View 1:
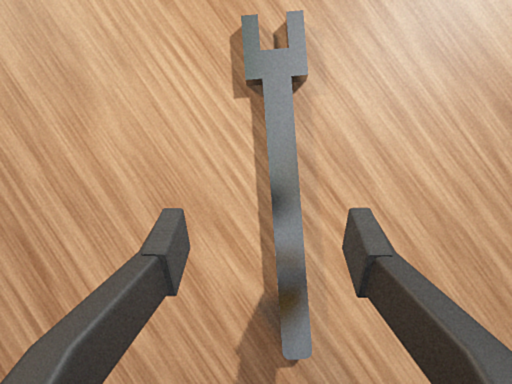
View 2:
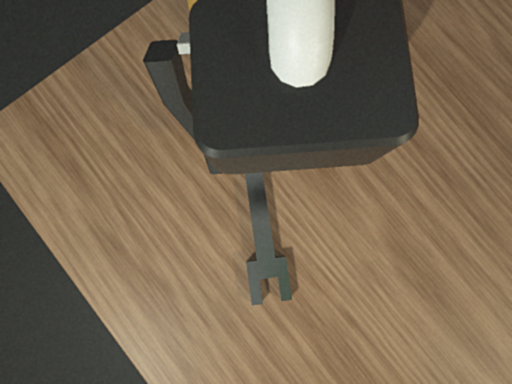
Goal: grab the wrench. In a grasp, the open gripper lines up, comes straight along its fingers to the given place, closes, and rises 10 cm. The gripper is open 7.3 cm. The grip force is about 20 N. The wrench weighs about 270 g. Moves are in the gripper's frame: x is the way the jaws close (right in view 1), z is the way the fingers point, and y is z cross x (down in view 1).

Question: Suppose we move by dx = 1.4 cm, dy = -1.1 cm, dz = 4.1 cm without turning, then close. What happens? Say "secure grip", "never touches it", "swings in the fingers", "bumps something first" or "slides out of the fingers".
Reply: secure grip

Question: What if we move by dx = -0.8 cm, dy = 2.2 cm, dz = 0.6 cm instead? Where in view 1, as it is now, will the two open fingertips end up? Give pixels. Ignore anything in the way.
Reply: [180, 253] and [319, 253]

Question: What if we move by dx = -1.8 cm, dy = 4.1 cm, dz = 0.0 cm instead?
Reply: [165, 286] and [299, 287]
